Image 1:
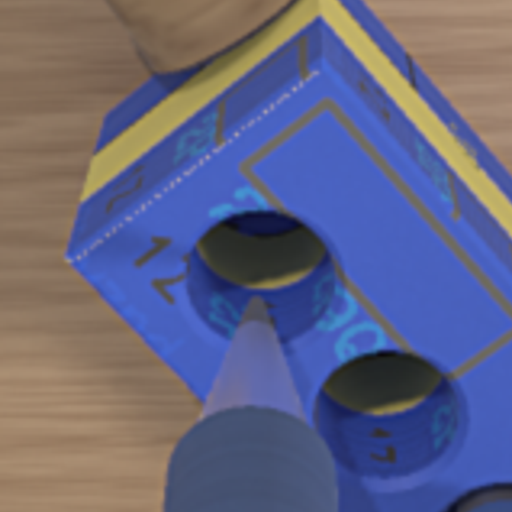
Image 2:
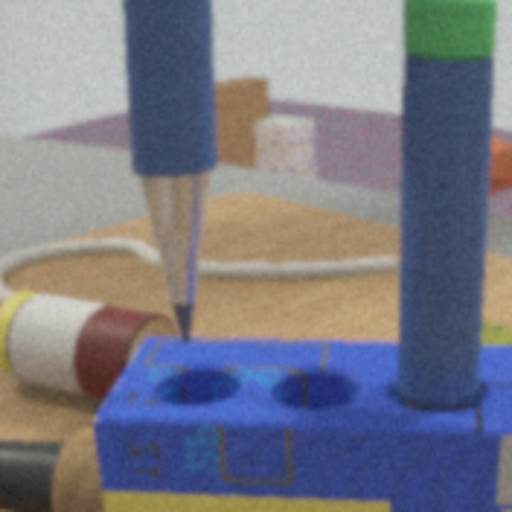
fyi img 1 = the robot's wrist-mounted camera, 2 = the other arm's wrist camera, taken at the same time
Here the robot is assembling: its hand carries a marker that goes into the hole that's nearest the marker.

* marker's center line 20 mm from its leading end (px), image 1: (253, 403)
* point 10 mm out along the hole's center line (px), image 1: (258, 327)
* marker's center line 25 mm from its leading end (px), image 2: (177, 209)
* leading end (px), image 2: (185, 341)
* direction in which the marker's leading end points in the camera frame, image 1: [-0.01, -0.33, 0.95]
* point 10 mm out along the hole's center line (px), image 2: (192, 333)
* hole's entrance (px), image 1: (260, 283)
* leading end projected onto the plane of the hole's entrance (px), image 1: (257, 268)
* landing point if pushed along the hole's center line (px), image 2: (189, 380)
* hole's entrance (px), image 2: (196, 383)
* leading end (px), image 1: (256, 302)
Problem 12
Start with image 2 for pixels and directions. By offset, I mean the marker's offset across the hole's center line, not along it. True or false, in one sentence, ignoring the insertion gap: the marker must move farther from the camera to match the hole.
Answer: False, it must not move farther from the camera.
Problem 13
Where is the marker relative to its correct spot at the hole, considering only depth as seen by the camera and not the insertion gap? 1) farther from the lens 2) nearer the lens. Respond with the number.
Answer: 1
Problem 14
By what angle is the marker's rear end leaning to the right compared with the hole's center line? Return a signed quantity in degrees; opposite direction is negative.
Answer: 0.3
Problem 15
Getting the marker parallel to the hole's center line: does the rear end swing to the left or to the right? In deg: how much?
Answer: 0.3° left
